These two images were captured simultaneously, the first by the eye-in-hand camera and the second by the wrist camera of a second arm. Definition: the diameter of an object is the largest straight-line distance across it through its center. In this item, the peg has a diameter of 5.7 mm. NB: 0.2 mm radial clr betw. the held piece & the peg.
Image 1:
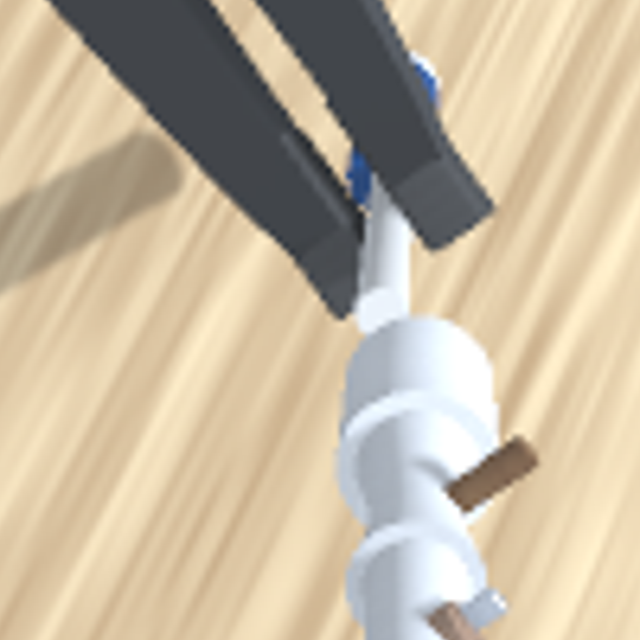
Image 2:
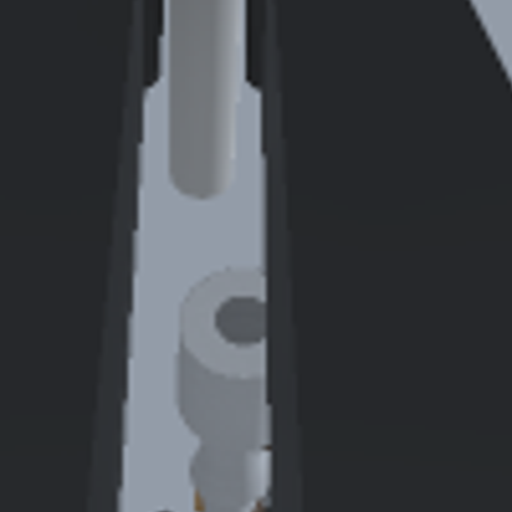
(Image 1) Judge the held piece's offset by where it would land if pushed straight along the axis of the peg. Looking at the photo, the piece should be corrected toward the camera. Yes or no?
No

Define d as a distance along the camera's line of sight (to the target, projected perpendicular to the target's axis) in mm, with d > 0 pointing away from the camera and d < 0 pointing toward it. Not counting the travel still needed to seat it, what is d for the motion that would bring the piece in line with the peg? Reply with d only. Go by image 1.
2.5

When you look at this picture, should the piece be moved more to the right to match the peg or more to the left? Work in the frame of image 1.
left

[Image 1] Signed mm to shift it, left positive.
4.0 mm
